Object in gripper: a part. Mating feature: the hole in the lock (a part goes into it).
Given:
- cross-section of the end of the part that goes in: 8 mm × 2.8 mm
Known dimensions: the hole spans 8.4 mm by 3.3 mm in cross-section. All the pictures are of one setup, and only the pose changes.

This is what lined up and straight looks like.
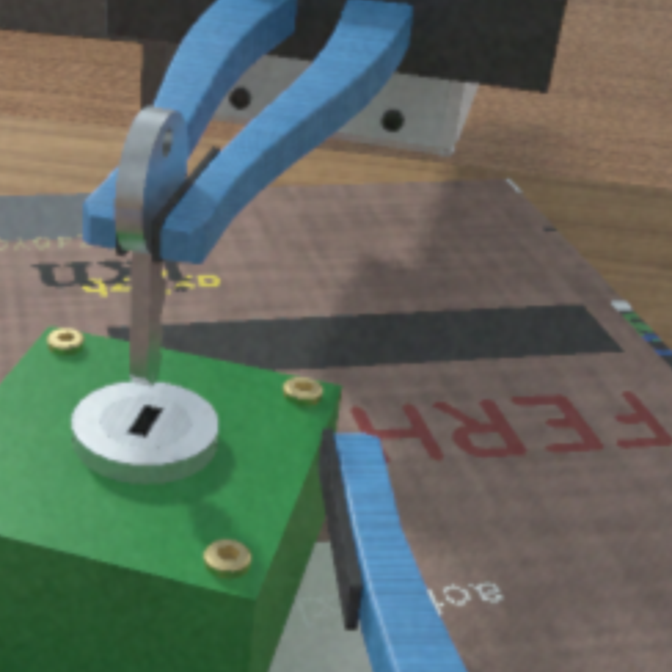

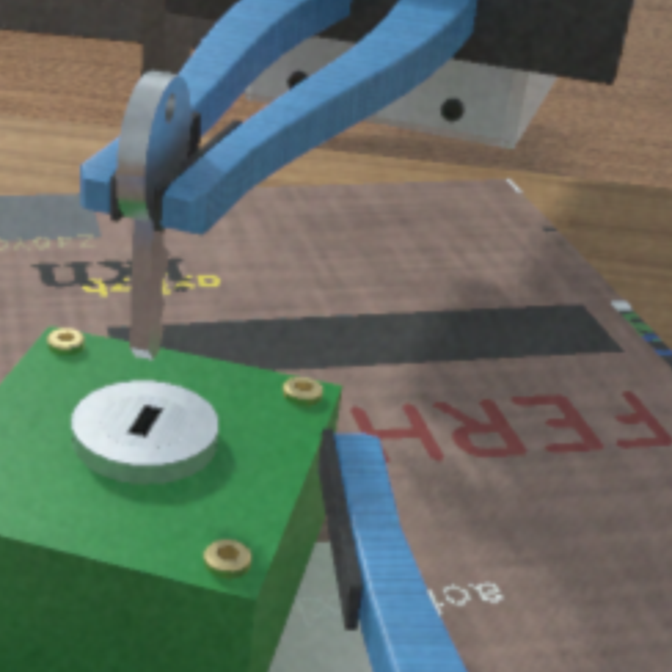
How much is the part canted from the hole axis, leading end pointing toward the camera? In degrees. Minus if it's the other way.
0
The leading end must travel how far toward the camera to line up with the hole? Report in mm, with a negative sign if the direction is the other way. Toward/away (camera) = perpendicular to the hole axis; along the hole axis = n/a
0.0
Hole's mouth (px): (145, 420)

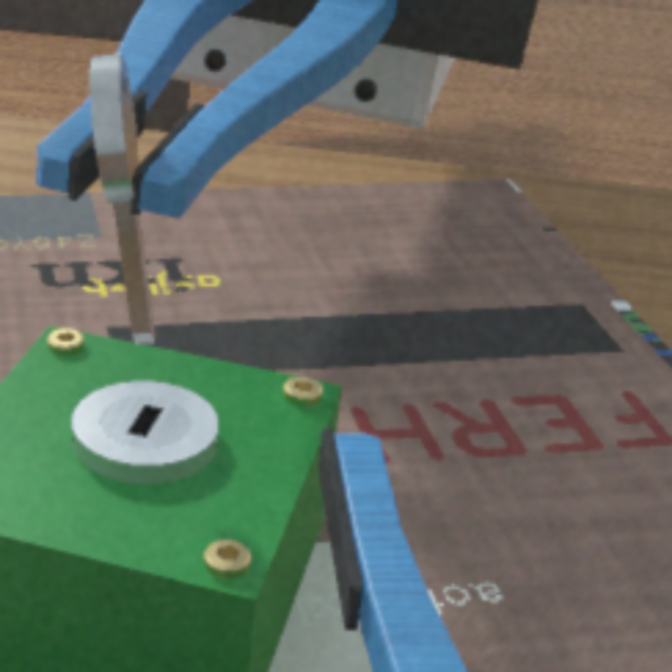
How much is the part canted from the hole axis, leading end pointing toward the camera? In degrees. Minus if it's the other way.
+3
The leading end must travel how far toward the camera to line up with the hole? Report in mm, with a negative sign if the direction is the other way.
+1.8
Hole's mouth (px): (145, 420)

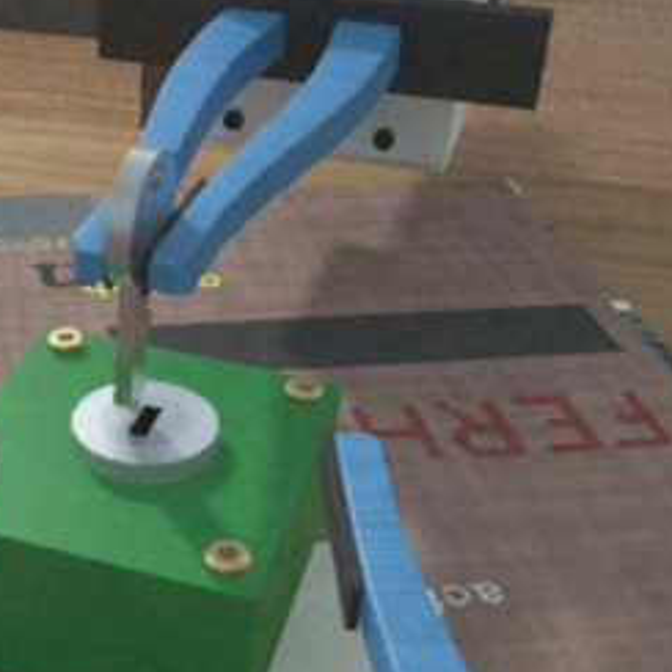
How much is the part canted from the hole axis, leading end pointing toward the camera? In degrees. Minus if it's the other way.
0
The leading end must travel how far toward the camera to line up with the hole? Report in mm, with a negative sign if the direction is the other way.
+1.0
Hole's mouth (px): (145, 420)

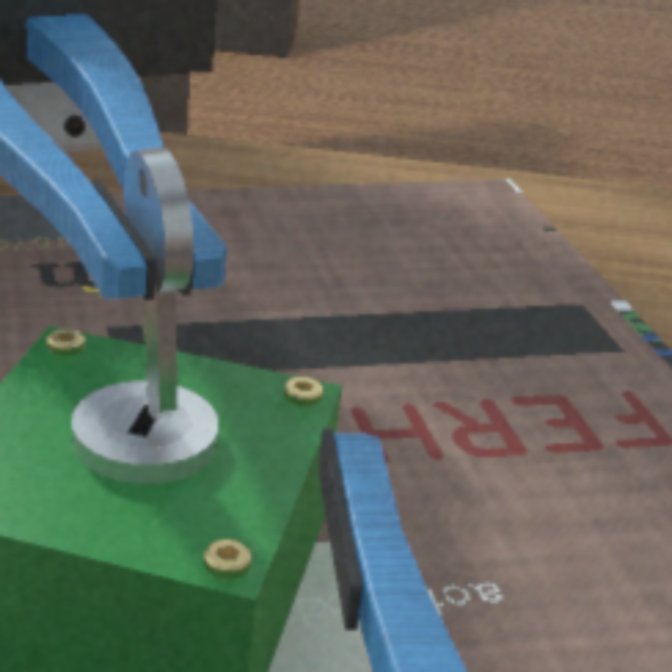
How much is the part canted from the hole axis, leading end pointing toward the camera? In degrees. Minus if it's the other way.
-1
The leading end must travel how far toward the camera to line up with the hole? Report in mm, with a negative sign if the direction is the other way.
-0.7
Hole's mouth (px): (145, 420)

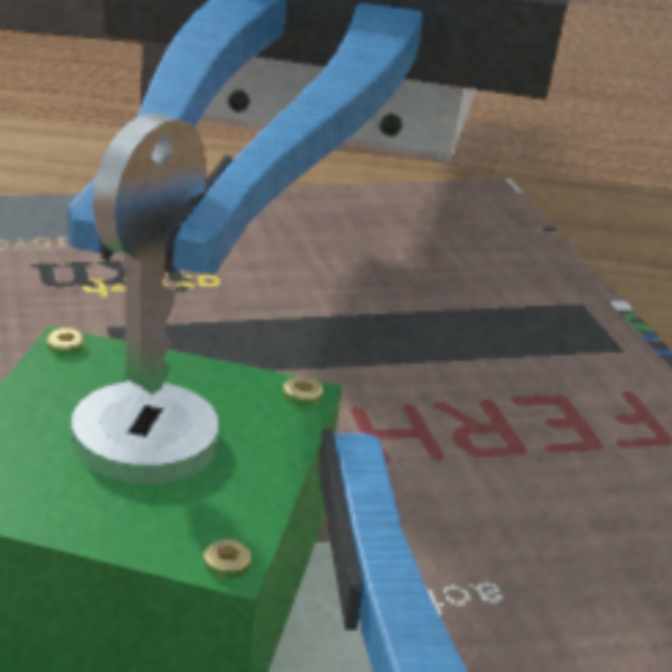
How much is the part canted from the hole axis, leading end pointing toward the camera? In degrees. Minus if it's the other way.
0
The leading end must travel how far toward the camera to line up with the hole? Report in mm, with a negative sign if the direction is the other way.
-1.2
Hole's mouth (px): (145, 420)
